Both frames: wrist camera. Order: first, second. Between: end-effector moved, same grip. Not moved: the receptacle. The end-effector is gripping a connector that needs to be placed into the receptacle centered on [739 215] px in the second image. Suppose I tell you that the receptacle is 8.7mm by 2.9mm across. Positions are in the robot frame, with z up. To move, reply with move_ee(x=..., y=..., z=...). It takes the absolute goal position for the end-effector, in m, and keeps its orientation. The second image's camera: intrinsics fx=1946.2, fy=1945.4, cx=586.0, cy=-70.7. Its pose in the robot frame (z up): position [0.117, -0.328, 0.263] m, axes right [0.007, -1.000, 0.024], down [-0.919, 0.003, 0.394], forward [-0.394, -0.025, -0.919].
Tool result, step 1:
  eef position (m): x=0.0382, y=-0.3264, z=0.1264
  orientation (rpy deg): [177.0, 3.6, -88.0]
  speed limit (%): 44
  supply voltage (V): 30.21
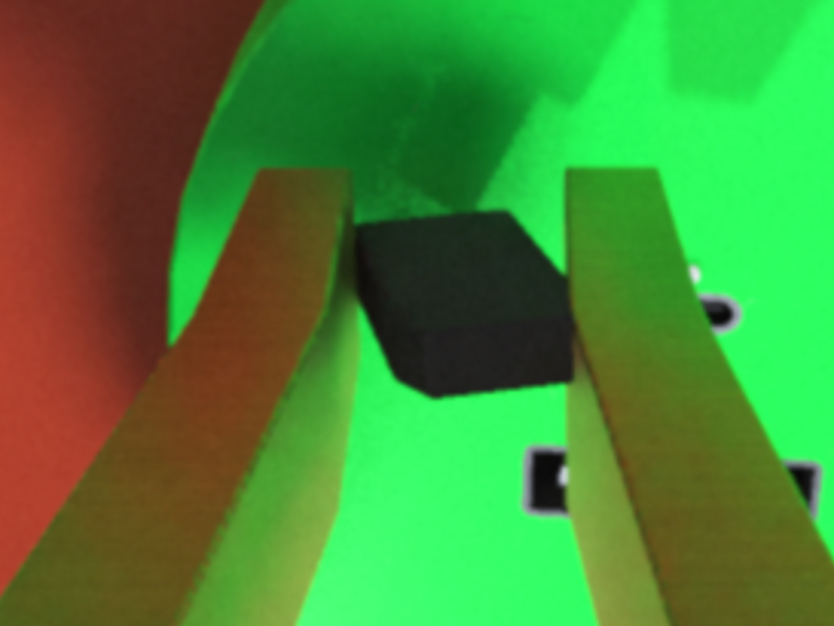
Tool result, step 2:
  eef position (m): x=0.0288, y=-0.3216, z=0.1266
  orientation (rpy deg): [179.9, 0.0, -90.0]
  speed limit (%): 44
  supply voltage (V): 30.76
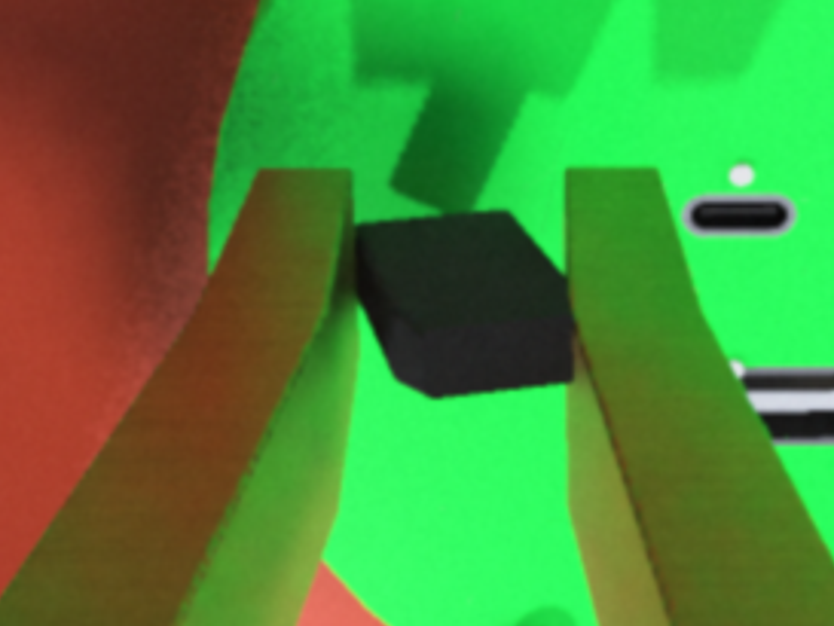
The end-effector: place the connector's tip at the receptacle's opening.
move_ee(x=0.0294, y=-0.3498, z=0.1255)
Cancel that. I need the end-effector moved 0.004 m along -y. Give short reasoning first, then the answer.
Now at x=0.0288, y=-0.3216, z=0.1266
Move by x=0.0000, y=-0.0040, z=0.0000
x: 0.0288 + 0.0000 = 0.0288
y: -0.3216 - 0.0040 = -0.3256
z: 0.1266 + 0.0000 = 0.1266
Final answer: move_ee(x=0.0288, y=-0.3256, z=0.1266)
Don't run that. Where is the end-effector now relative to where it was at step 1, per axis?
x=-0.0094, y=0.0048, z=0.0002
